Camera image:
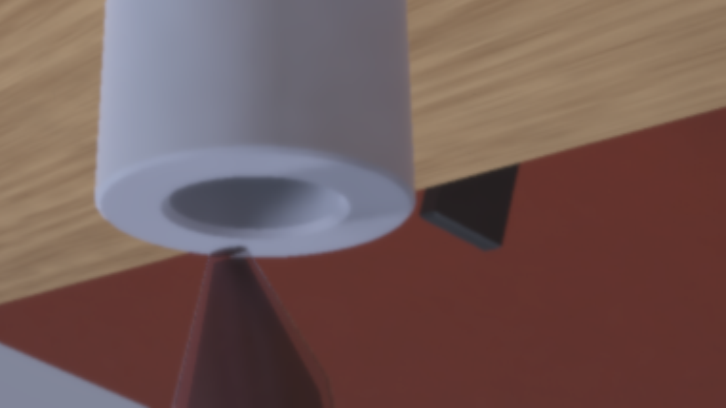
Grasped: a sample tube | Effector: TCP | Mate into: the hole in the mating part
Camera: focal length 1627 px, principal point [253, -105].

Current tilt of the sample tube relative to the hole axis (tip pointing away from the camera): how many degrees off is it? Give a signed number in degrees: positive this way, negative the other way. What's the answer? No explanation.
-5
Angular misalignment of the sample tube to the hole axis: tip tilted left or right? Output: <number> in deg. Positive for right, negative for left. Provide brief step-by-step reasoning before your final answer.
Tip at [228, 251]
10 mm back along its center line: [249, 383]
If it were straight, that would be at [226, 383]
The difference has a component of 23.2 px right
At about 13.47 px/mm, that's 23.2 / 13.47 = 1.7 mm
Its back end leans asin(1.7 / 10) = 10° that way, so its tip points left
Final answer: -10
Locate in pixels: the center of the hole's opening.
[255, 209]
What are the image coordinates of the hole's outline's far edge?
[254, 236]
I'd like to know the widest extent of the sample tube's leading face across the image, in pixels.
38
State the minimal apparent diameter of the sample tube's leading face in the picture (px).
9
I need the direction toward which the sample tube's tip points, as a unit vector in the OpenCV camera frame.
[-0.17, -0.89, 0.42]
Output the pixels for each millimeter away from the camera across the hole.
4.3
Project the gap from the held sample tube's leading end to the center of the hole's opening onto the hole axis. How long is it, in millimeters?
3.0 mm
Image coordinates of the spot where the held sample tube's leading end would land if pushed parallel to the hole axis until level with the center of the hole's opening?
[228, 214]
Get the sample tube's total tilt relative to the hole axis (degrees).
11
